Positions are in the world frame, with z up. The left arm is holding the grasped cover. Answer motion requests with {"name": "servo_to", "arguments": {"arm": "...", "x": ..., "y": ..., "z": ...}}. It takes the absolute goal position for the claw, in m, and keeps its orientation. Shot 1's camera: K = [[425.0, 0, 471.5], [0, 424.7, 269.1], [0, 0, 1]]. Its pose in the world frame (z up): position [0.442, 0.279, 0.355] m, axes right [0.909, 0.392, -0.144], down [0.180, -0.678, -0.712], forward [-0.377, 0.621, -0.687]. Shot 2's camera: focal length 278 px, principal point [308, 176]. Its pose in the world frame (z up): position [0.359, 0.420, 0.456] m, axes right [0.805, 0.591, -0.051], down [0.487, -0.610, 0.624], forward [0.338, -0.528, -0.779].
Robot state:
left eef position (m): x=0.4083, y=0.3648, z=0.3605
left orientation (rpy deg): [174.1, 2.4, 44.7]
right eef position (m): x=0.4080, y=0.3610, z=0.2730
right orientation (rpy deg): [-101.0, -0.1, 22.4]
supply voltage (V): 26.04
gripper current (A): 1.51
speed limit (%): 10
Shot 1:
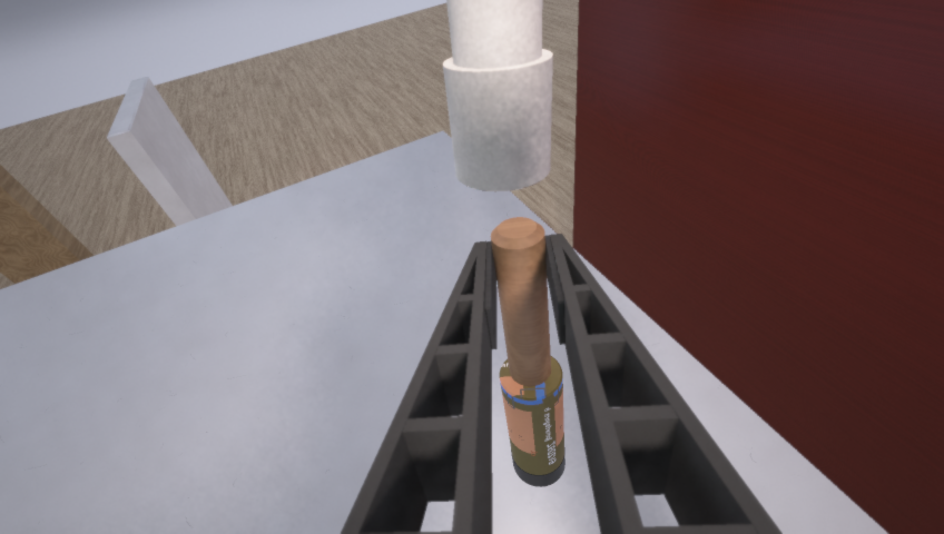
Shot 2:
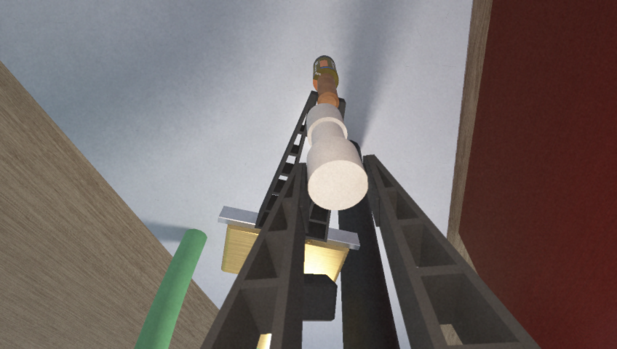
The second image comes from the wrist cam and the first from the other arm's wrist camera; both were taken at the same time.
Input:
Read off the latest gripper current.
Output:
1.51 A

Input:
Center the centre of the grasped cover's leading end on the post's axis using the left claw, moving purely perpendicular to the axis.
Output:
{"name": "servo_to", "arguments": {"arm": "left", "x": 0.4083, "y": 0.3700, "z": 0.3599}}
